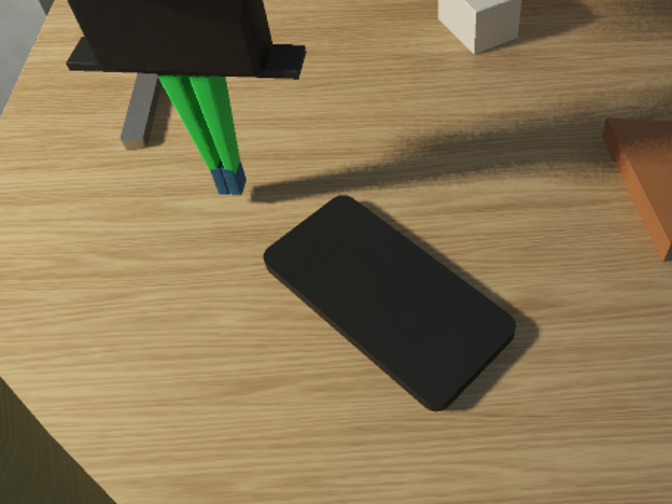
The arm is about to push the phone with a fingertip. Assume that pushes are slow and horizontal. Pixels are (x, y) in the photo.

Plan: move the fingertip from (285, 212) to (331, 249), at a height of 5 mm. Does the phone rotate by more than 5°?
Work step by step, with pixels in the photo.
In the photo, it goes mostly right.
The center of mass is at (385, 292).
The push's line passes through the center of mass.
Pushing right, through the center of mass, slides it with almost no turn.
Answer: No.
